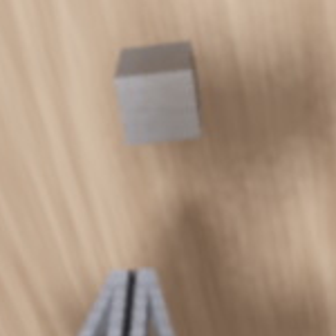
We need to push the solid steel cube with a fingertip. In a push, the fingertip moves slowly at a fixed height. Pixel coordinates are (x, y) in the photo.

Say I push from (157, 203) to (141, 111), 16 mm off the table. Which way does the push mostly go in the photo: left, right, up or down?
up

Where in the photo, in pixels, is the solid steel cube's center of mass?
(159, 91)

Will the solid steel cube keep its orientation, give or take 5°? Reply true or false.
false
